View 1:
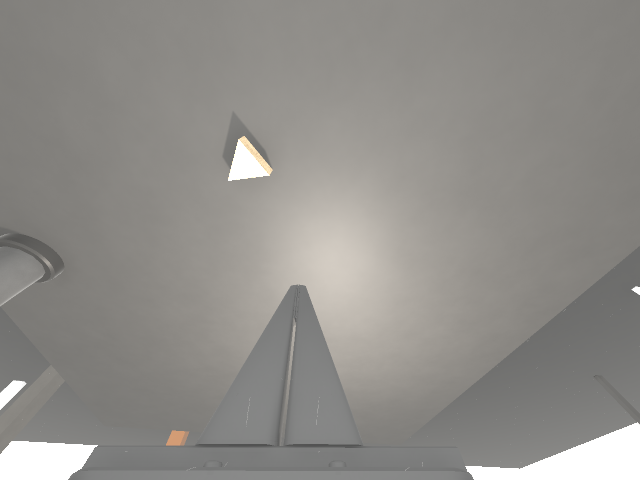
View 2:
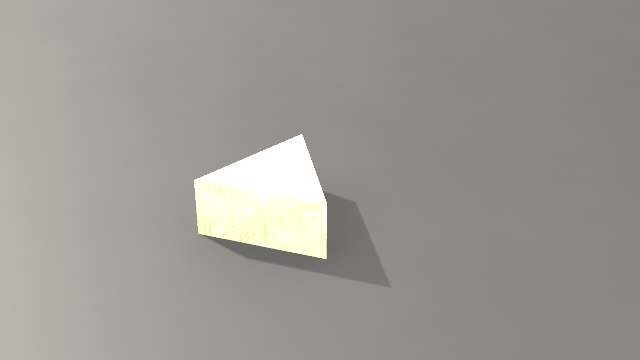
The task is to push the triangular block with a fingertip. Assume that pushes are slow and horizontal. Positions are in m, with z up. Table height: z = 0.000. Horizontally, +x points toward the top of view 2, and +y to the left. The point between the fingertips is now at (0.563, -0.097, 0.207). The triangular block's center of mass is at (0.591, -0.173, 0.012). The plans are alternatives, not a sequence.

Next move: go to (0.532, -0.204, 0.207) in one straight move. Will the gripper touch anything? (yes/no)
no

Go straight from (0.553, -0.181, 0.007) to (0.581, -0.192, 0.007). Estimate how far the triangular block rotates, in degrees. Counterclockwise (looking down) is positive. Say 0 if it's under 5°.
33

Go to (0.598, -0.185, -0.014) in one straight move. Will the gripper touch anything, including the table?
Yes.

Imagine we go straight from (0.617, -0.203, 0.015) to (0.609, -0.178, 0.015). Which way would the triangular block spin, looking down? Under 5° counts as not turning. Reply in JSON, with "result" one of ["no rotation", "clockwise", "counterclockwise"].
{"result": "counterclockwise"}

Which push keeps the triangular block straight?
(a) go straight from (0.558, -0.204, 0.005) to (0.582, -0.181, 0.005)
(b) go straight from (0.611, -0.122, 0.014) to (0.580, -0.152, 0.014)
(a)

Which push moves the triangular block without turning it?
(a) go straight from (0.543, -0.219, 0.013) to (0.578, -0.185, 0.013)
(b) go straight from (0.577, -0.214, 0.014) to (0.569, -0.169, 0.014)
(a)

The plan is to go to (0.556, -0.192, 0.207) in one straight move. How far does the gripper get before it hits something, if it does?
All the way

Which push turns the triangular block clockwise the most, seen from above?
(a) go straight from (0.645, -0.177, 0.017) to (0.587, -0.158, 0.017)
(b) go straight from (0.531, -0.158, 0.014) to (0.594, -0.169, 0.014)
(b)
